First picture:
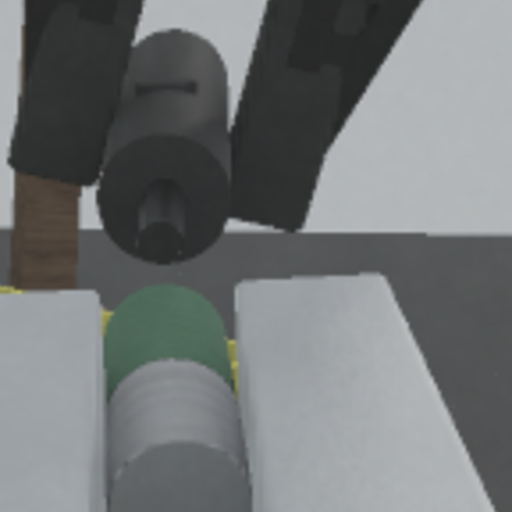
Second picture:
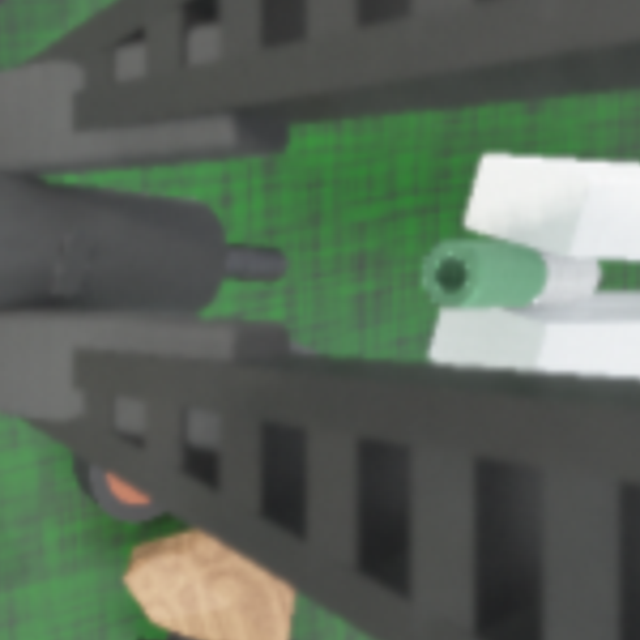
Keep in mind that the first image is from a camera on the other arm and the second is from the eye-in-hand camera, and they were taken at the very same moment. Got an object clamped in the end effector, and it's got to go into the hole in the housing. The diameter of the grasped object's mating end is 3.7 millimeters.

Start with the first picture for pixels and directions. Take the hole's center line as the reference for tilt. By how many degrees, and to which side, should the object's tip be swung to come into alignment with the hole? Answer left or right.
3 degrees, right

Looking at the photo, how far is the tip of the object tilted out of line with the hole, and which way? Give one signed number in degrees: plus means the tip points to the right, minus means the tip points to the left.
-3°

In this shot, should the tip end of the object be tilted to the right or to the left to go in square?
It should be tilted to the right.

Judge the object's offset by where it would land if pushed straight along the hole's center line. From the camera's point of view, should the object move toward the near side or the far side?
Toward the near side.

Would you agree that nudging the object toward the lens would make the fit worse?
No

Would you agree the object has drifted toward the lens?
No
